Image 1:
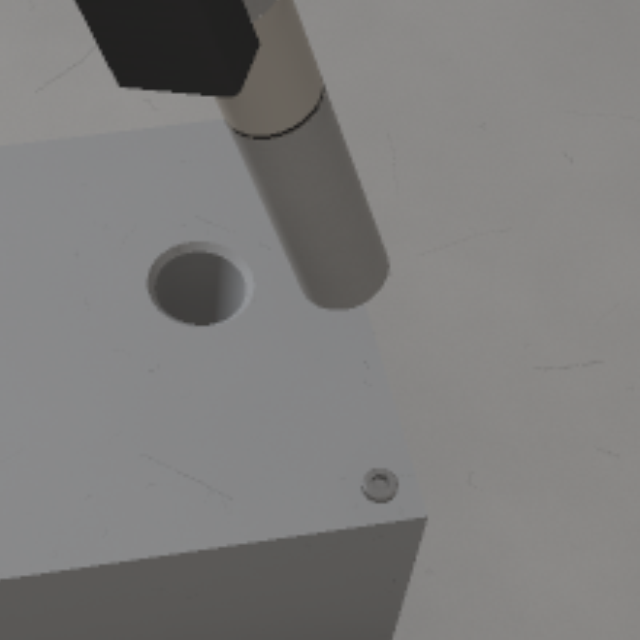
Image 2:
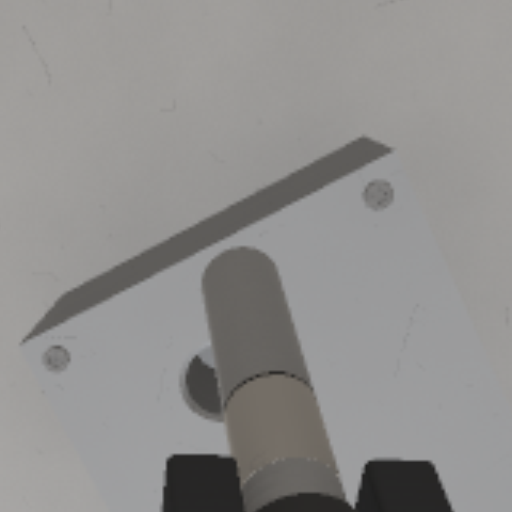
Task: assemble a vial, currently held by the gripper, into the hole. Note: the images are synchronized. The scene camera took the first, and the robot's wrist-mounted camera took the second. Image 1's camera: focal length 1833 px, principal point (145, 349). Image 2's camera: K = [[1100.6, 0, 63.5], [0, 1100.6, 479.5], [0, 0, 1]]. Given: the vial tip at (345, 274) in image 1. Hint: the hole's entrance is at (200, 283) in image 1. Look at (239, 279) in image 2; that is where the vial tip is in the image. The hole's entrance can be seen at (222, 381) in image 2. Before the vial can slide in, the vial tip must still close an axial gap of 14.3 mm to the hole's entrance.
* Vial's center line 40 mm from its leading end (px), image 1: (271, 94)
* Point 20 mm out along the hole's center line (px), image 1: (206, 198)
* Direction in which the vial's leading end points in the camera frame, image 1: [0.31, 0.52, 0.80]
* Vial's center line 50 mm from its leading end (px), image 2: (280, 455)
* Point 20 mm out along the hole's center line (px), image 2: (219, 410)
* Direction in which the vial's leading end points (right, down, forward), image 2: [0.02, -0.61, 0.80]
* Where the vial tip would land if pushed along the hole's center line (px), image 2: (239, 266)
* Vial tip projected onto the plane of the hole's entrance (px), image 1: (334, 333)

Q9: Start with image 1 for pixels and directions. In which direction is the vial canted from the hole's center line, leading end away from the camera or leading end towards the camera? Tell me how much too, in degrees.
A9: Away, 4 deg

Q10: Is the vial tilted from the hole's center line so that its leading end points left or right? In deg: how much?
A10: Right, 19 deg

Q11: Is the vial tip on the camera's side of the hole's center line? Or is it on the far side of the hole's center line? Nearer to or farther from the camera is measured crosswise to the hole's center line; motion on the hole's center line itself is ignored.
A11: Camera's side

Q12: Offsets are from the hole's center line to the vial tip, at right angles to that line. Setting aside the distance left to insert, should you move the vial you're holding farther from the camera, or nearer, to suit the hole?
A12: Farther

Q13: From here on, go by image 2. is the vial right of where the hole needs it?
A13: yes
